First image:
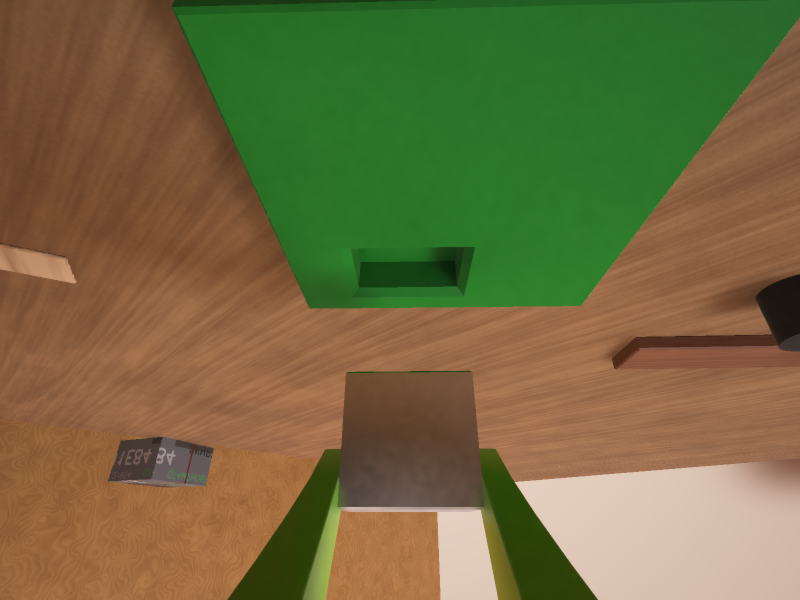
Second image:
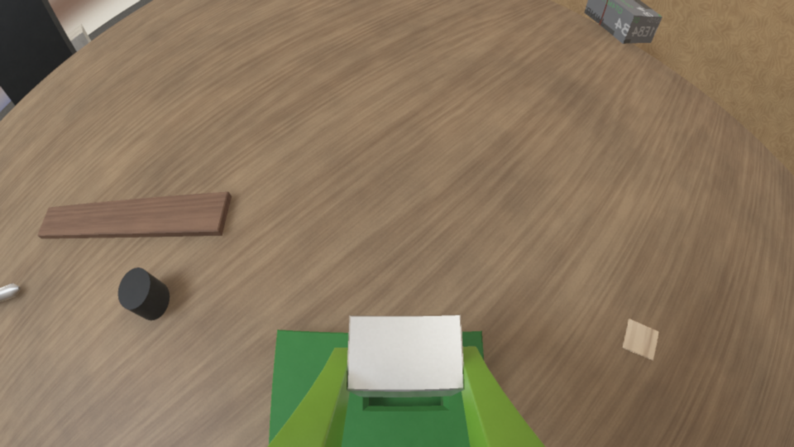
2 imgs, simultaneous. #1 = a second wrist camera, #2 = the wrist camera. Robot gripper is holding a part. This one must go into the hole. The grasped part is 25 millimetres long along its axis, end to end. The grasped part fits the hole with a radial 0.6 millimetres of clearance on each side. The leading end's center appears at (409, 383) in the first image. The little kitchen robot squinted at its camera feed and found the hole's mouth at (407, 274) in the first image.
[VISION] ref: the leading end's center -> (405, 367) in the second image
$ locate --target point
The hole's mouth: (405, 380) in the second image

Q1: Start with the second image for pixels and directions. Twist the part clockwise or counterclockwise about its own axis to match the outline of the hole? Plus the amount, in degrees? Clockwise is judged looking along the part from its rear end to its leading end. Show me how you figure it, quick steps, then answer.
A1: Across its leading end, its midline runs from (361, 367) to (450, 366)
Matched to the hole, that would run from (361, 367) to (450, 366)
So it's rolled about 0°
Answer: 0°
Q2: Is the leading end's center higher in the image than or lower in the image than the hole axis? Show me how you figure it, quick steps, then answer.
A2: Leading end at (405, 367), hole at (405, 380)
Gap along the axis ≈ 28.2 mm
Pushed straight in, it lands at (405, 376)
Its miss has a component of 4.1 px up in the image
Scale that way ≈ 2.65 px/mm
Offset = 4.1 / 2.65 = 1.5 mm
Answer: Higher
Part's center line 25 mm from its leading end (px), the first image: (410, 508)
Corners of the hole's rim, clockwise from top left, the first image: (349, 253), (465, 252), (457, 292), (358, 293)
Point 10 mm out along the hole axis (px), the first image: (408, 309)
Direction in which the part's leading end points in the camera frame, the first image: [0.00, -0.88, 0.48]
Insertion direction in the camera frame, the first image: [0.00, -0.87, 0.49]
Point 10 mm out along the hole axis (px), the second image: (405, 378)
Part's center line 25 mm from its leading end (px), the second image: (405, 352)
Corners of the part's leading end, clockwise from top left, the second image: (362, 338), (448, 337), (451, 396), (360, 396)
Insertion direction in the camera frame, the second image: [0.02, 0.50, 0.86]
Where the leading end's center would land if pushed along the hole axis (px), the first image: (408, 277)
